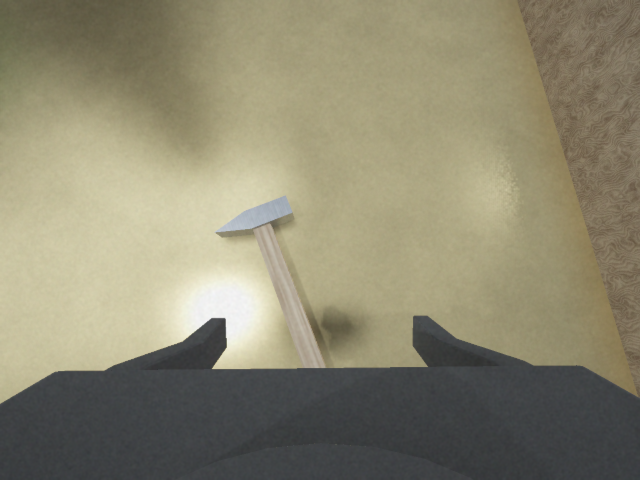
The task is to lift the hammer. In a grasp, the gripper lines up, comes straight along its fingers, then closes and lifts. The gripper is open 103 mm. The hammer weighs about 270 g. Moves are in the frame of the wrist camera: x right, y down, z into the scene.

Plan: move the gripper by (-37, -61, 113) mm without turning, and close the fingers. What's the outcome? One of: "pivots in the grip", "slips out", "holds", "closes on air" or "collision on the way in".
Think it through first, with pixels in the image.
Open fingertips: (232, 230) and (334, 229)
Their height above the table: 28 mm
Way in: clear.
Between the pads: nothing. They close 7 mm short of it.
Answer: closes on air
